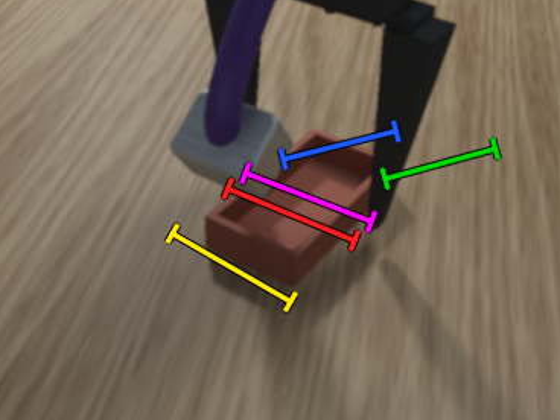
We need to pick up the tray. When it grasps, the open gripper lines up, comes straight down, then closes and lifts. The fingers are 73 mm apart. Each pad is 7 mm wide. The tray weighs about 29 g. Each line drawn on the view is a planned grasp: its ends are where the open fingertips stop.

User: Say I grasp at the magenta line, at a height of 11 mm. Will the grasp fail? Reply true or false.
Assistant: false
